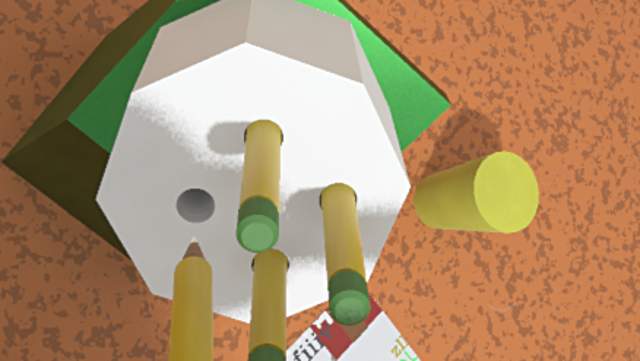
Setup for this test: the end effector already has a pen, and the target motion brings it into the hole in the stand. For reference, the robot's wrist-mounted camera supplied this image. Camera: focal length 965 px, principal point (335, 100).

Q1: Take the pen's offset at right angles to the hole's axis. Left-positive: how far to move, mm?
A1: 1.1 mm
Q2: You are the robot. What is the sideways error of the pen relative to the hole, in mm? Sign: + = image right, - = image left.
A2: +1.1 mm
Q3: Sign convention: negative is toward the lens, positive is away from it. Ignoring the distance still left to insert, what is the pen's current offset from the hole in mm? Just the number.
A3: 1.3
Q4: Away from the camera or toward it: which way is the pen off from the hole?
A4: away
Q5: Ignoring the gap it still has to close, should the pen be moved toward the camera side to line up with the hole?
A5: Yes
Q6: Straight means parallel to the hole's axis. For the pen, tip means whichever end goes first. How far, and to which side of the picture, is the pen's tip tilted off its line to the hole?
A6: 4° to the left
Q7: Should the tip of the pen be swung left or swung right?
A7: It should be swung right.
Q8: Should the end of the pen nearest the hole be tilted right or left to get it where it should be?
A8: right
